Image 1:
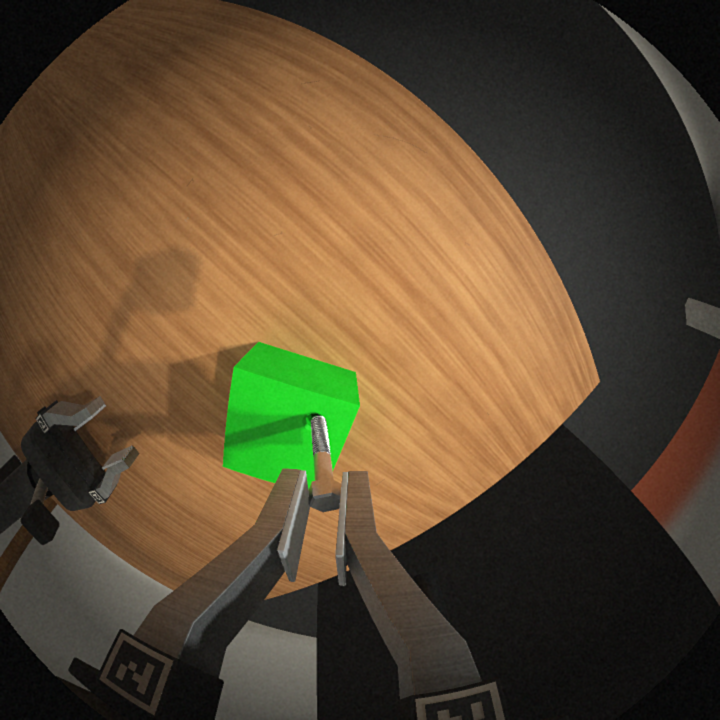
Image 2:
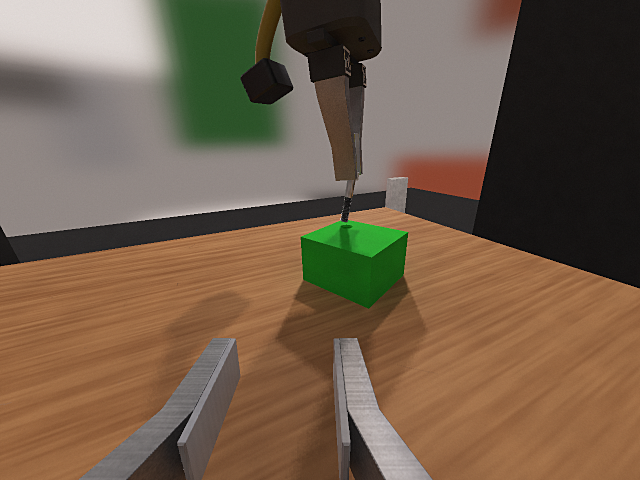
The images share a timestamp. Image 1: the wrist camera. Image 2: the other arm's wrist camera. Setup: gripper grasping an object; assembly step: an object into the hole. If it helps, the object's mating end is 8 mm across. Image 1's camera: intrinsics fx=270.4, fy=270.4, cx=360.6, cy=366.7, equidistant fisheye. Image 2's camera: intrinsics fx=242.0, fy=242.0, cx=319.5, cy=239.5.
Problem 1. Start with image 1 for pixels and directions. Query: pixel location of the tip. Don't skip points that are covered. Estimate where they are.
[318, 421]
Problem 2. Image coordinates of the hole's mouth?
[314, 422]
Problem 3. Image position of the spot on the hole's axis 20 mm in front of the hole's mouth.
[310, 445]
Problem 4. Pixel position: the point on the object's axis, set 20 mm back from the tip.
[321, 449]
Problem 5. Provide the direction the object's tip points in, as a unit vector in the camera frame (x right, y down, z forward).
[-0.18, -0.49, 0.85]
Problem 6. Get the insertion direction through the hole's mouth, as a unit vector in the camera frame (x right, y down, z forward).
[-0.07, -0.37, 0.93]
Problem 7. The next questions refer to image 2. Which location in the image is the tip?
[344, 221]
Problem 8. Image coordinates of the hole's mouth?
[346, 226]
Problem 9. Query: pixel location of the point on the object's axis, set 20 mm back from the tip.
[347, 201]
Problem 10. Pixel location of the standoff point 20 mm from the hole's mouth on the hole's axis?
[346, 206]
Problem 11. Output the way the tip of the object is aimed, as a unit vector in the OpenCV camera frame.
[-0.14, 0.94, 0.31]
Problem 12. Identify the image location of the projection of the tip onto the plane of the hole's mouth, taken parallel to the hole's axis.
[344, 225]
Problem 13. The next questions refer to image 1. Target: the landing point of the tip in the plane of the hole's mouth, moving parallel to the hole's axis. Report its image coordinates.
[319, 416]
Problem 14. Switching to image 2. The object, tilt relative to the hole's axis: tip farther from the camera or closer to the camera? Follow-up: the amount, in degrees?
4.3 degrees closer
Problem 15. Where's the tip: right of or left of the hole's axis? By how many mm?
2.5 mm left
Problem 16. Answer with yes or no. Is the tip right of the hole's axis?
No
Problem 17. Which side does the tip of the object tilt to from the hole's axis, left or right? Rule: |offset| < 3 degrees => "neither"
Left
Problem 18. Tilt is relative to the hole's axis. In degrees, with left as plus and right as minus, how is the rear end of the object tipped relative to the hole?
-9.5°
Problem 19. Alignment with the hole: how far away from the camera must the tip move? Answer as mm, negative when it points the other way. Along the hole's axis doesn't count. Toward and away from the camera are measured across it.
-3.8
